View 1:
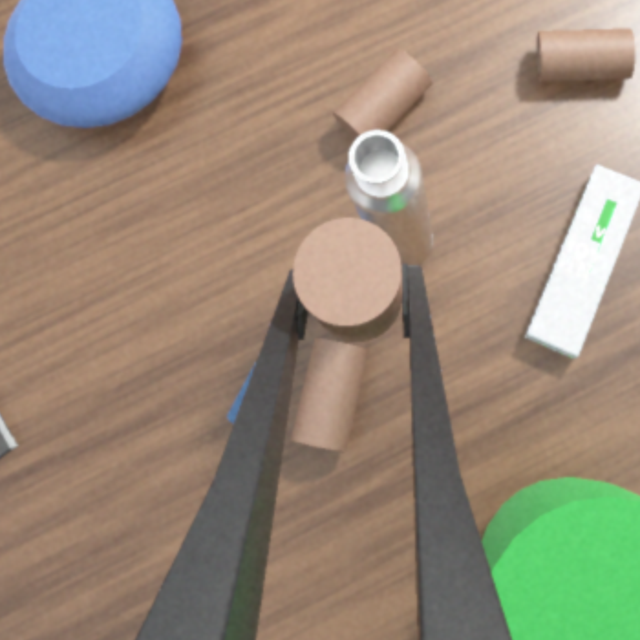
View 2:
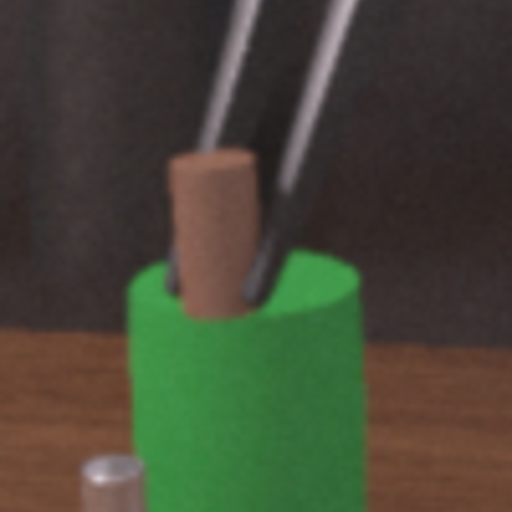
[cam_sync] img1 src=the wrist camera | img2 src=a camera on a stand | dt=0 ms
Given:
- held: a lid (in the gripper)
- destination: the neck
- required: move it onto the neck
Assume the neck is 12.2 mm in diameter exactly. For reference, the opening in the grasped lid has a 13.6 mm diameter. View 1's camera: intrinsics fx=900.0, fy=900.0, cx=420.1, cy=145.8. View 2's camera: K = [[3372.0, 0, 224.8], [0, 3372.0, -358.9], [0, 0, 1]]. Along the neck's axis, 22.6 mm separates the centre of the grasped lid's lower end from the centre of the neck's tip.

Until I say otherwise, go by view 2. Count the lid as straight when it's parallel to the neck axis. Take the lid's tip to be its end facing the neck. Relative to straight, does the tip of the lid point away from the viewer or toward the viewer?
toward
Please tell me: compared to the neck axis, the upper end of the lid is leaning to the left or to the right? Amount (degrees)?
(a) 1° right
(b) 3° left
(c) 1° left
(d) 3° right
b
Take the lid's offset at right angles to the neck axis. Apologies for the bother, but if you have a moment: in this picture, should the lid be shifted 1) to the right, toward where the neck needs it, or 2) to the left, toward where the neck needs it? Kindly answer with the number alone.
2
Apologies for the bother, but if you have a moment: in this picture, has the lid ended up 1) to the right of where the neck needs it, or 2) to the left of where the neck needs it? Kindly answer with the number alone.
1
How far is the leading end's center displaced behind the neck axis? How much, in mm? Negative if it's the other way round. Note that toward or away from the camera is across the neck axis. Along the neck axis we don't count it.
24.6
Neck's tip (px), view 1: (376, 156)
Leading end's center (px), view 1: (357, 296)
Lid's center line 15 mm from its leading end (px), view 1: (352, 285)
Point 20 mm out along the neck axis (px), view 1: (366, 128)
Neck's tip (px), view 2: (113, 466)
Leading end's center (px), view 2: (224, 309)
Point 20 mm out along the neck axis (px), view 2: (109, 365)
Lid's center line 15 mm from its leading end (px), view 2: (218, 235)
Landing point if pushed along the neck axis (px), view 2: (229, 419)
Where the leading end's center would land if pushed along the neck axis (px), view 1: (370, 311)
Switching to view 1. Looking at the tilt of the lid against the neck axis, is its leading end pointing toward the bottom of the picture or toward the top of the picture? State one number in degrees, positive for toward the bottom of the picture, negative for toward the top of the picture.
0
